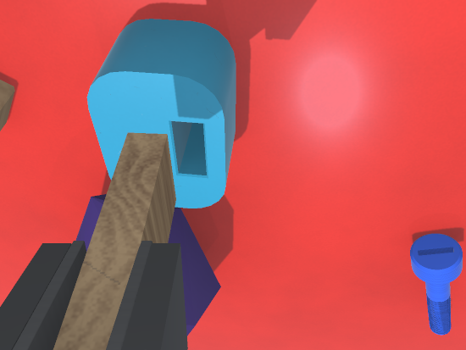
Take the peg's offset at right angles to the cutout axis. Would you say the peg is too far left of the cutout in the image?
Yes

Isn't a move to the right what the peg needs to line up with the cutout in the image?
Yes

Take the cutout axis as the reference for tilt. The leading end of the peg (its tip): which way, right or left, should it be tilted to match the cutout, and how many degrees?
Right, 3°

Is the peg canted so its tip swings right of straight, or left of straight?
Left

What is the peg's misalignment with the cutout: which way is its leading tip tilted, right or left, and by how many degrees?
Left, 3 degrees

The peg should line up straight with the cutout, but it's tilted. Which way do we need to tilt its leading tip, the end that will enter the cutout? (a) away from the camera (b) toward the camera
b

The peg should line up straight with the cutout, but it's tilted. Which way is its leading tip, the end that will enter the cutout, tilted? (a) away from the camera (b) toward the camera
a

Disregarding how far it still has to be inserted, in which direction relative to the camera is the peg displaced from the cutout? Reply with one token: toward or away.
toward

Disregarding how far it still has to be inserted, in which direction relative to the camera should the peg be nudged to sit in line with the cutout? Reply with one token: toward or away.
away
